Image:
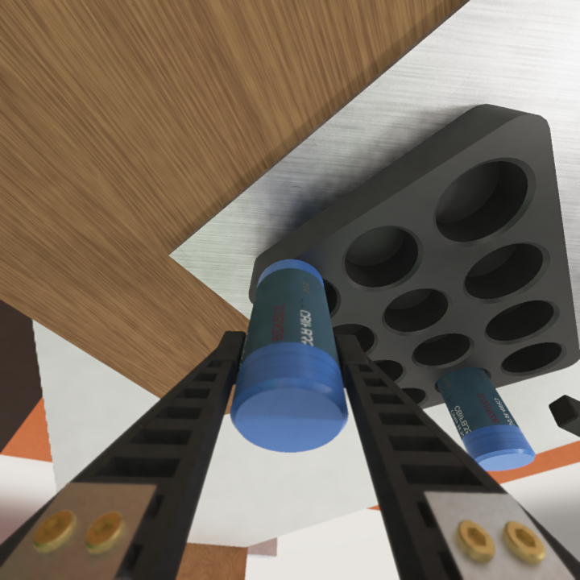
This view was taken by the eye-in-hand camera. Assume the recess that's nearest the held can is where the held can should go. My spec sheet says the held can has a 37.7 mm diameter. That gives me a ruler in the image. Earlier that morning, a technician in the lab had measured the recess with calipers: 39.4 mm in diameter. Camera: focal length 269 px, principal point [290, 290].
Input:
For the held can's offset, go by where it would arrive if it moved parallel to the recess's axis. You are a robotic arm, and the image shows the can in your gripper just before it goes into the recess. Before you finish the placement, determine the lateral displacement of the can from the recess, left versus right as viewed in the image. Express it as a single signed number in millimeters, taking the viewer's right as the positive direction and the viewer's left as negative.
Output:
-9 mm
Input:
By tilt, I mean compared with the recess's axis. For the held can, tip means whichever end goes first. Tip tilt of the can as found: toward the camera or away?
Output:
As found, the tip is tilted 9° away from the camera.
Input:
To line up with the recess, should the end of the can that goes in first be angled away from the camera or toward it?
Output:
toward
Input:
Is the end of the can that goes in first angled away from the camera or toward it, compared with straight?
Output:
away
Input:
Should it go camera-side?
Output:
No.
